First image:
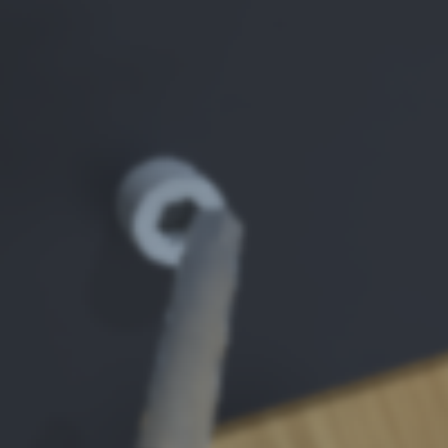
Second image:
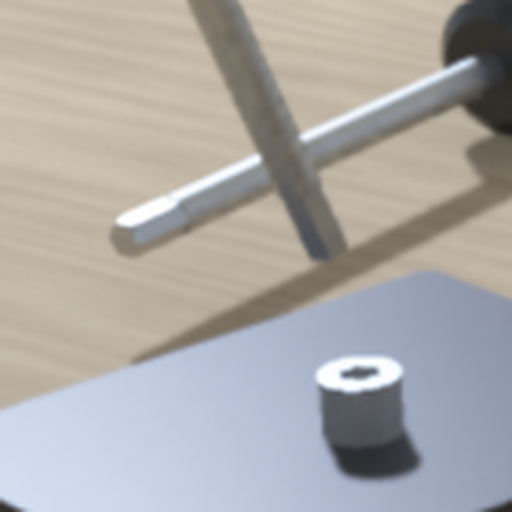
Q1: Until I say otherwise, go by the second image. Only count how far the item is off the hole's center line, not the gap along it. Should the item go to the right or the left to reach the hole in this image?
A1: The right
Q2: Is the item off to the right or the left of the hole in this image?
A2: The left
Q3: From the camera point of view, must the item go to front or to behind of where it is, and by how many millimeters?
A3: To front, 3.3 mm
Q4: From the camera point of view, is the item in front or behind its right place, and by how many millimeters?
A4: Behind, 3.3 mm
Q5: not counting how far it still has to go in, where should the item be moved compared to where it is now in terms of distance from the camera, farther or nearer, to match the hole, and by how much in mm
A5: nearer, 3.3 mm
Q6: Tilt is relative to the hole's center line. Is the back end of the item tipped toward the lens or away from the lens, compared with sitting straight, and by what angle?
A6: Toward the lens, 13°
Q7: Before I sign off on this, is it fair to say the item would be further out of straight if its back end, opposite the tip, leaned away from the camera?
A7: No
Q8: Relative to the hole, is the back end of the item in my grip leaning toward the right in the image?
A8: No
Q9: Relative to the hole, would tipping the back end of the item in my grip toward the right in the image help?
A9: Yes
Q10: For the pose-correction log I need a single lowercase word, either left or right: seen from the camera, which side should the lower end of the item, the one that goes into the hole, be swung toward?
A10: left
